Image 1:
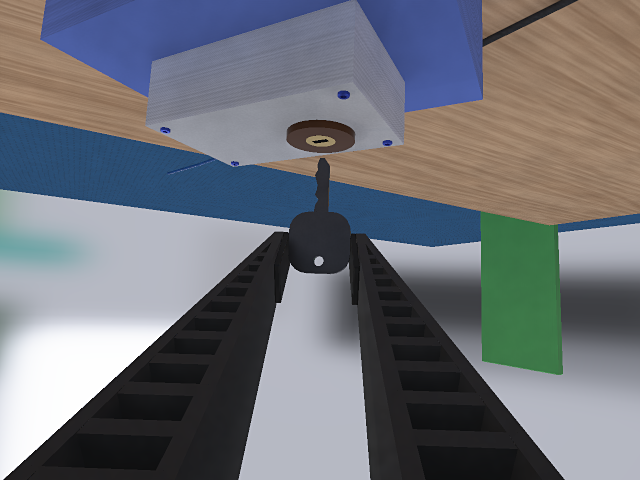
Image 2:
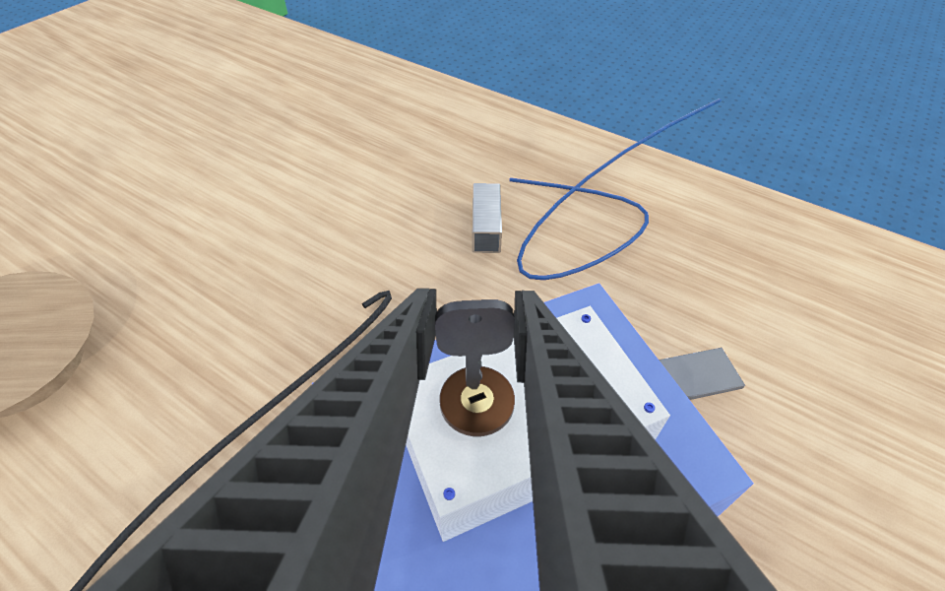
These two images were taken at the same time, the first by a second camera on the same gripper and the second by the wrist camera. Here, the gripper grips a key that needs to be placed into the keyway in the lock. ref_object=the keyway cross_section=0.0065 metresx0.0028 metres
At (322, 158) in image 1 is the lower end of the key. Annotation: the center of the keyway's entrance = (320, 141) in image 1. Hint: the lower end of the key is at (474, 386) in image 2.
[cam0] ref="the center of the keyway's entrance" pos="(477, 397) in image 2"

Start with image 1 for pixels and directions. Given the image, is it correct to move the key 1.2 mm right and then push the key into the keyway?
Not yet. That move goes the wrong way. Twist the key 19.9° counterclockwise, as seen from its rear end. Move the key 1.2 mm left. Then slide it straight in.

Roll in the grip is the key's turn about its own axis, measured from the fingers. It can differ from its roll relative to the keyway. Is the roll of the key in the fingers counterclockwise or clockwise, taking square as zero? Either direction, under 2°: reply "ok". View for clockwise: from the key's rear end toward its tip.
Counterclockwise

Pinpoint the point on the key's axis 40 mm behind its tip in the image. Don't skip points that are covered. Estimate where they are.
(319, 257)

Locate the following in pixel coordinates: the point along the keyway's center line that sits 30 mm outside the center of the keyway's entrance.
(317, 213)

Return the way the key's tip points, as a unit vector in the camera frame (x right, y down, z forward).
[0.04, -0.99, 0.13]

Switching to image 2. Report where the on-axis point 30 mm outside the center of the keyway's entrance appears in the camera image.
(478, 352)

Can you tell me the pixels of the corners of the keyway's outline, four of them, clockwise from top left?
(467, 397), (483, 391), (486, 397), (470, 404)

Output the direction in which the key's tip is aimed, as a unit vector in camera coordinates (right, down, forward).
[-0.01, 0.64, 0.76]

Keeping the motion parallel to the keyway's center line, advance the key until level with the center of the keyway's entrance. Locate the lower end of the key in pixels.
(474, 396)

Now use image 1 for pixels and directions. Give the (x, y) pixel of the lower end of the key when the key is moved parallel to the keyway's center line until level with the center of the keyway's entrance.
(323, 141)
